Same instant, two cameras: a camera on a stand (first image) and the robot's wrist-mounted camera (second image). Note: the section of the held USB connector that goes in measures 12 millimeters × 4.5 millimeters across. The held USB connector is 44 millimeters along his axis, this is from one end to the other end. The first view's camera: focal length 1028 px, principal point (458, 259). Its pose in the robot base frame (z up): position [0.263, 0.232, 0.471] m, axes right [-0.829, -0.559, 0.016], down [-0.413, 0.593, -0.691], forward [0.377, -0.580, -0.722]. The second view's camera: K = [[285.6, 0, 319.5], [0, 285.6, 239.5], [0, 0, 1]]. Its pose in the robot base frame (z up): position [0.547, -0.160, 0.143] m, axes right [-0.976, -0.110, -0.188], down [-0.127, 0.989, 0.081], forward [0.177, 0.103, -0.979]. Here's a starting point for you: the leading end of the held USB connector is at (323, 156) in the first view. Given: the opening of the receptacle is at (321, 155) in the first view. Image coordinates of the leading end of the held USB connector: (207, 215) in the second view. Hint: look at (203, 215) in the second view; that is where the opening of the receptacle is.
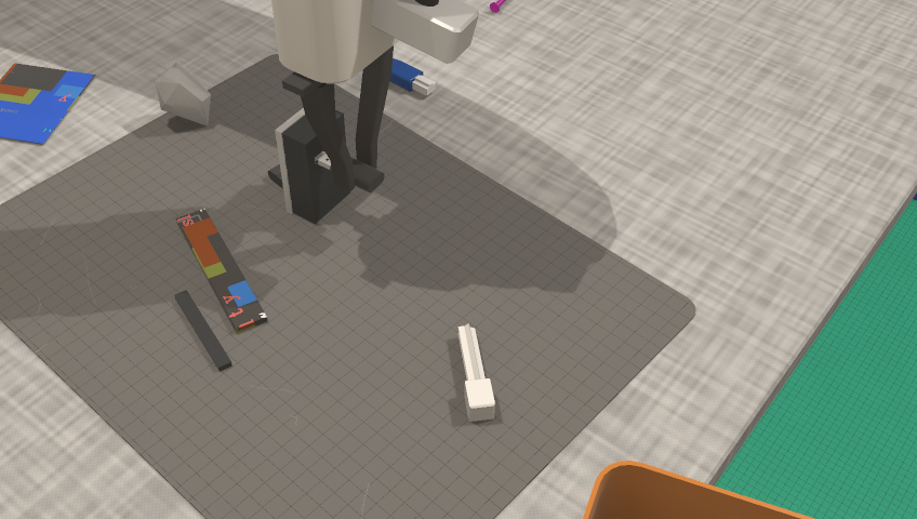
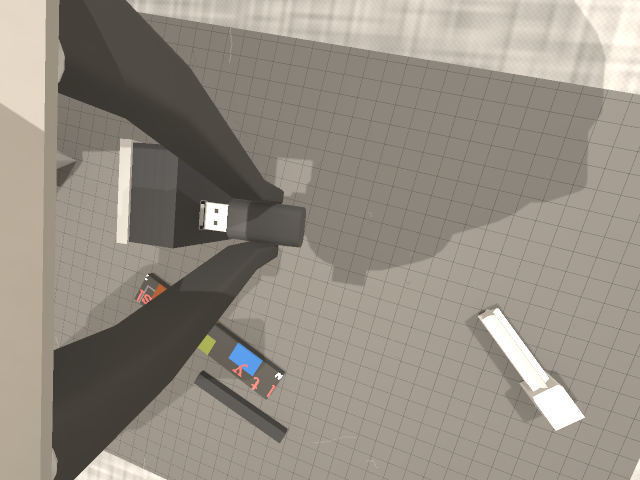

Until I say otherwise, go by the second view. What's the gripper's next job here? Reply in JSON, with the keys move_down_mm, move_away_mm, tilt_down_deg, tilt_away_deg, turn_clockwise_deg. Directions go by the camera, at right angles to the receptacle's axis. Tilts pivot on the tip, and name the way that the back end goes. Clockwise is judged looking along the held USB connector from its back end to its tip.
{"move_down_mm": 0.0, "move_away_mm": 0.0, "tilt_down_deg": 0, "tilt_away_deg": 0, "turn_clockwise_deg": 0}
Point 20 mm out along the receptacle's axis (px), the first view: (344, 167)
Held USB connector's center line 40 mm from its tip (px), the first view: (371, 180)
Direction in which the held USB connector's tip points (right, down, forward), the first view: [-0.83, -0.41, 0.38]
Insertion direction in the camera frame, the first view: [-0.83, -0.41, 0.38]
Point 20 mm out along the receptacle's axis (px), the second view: (244, 220)
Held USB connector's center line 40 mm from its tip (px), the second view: (293, 226)
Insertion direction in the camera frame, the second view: [-0.98, -0.13, 0.18]
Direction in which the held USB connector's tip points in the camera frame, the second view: [-0.98, -0.13, 0.18]
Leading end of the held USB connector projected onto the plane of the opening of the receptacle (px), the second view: (203, 215)
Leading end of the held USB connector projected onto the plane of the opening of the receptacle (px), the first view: (321, 155)
